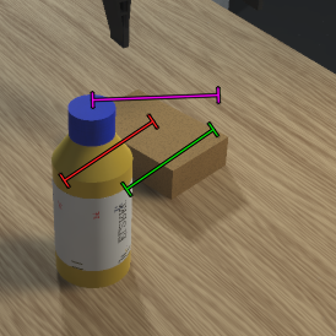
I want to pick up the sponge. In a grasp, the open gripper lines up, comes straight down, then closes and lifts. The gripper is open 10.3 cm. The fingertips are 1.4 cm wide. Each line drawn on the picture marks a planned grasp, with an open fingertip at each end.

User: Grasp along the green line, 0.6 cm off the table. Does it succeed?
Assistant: Yes.
